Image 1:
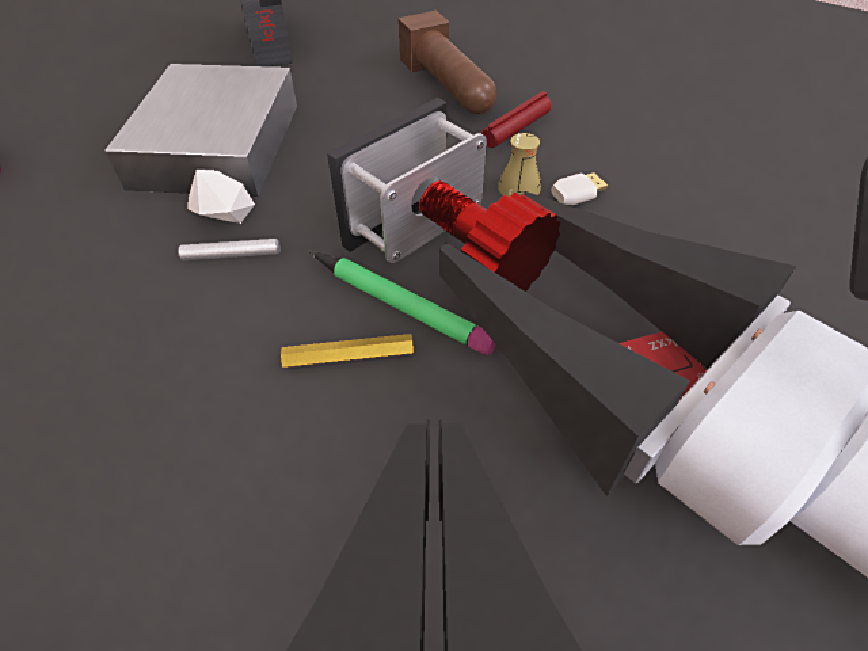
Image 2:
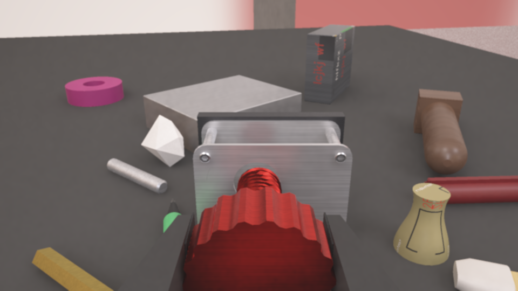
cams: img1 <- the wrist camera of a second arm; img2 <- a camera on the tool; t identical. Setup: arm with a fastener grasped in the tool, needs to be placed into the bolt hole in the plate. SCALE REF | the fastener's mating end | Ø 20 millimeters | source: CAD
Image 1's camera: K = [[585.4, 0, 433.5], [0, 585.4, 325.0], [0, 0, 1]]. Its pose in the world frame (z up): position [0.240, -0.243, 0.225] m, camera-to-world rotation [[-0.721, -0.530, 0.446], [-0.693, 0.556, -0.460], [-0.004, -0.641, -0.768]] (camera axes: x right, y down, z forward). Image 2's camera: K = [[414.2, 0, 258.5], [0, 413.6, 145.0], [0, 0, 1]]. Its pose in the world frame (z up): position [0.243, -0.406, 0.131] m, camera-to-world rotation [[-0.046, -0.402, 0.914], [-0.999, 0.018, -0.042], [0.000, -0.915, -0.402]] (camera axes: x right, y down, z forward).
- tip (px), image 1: (432, 197)
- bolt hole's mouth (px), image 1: (426, 196)
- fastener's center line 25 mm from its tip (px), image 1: (468, 221)
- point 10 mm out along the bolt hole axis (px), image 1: (440, 205)
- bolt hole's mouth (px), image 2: (256, 183)
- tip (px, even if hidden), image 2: (259, 185)
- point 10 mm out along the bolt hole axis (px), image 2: (256, 194)
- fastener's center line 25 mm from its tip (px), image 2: (259, 217)
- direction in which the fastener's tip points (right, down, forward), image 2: [0.00, -0.41, 0.91]
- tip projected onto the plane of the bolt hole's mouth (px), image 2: (259, 182)
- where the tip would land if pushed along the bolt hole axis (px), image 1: (428, 195)
